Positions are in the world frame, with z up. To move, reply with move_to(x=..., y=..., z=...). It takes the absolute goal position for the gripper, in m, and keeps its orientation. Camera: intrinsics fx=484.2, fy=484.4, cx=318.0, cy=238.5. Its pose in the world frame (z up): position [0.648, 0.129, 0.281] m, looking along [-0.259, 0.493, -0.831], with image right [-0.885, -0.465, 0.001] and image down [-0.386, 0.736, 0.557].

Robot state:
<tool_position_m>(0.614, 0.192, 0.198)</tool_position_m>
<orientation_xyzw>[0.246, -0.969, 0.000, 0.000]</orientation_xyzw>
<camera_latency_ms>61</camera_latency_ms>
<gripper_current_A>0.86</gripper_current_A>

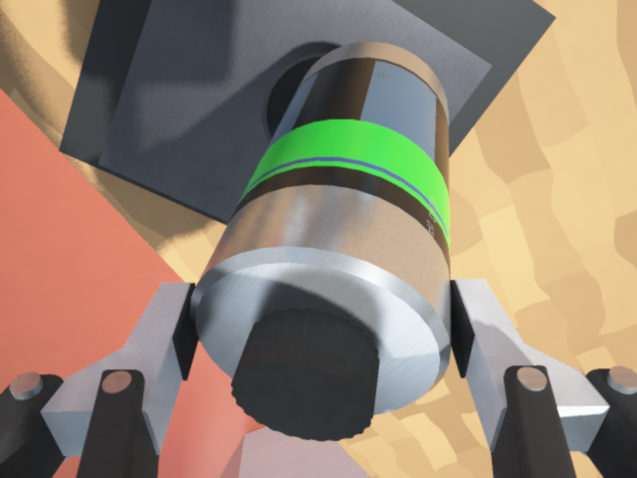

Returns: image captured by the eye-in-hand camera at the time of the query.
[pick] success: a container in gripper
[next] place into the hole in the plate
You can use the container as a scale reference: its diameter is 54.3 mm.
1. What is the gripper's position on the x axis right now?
0.614 m
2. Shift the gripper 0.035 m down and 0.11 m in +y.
move_to(x=0.614, y=0.302, z=0.163)
